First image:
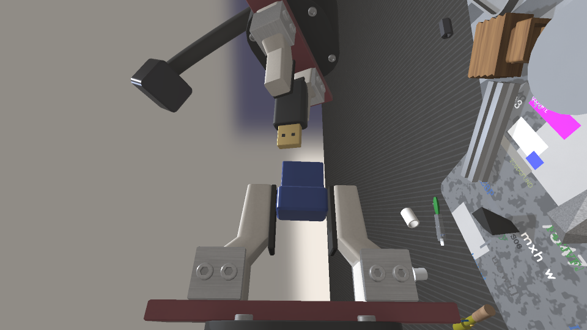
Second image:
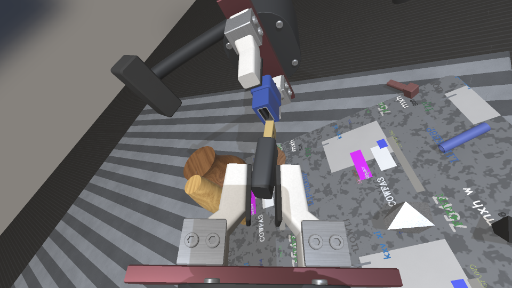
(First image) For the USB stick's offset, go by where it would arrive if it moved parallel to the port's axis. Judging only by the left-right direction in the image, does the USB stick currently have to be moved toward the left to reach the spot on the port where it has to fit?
No

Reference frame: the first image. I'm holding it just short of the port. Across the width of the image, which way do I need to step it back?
To the right.

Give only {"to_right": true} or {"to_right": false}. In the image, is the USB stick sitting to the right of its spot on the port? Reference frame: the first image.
{"to_right": false}

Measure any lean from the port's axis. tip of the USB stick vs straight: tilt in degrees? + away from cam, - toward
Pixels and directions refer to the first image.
+8°

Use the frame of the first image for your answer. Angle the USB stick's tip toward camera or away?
toward

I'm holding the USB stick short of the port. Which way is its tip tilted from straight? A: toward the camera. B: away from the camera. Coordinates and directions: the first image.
B

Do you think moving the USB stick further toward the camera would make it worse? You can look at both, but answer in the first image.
No

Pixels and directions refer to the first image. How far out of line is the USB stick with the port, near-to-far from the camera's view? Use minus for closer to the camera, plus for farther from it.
+6.3 mm

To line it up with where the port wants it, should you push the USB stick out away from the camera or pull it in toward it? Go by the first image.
Pull in
